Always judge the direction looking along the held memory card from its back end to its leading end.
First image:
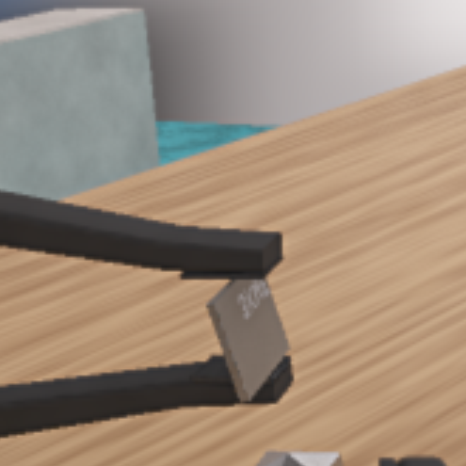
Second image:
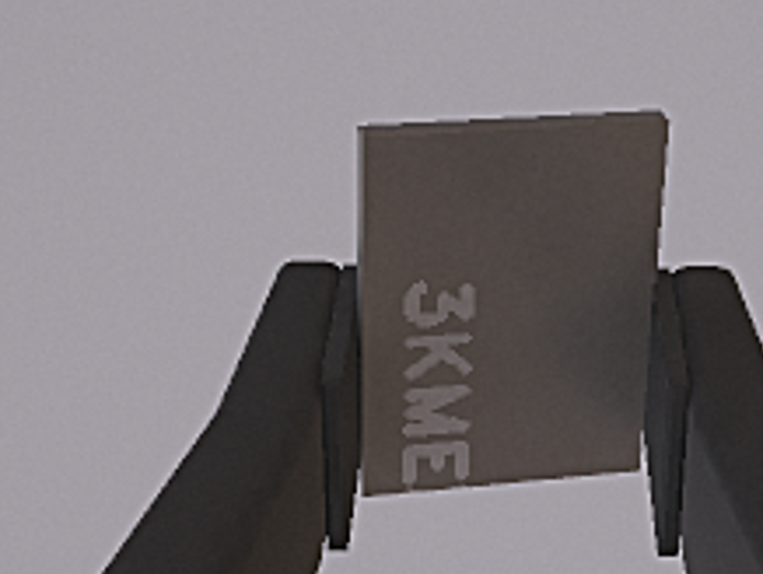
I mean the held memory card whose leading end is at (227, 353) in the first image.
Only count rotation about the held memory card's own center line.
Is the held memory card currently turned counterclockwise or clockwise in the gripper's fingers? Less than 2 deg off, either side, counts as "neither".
Clockwise
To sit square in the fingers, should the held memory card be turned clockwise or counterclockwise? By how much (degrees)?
14 deg counterclockwise
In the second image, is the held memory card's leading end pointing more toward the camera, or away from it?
Toward
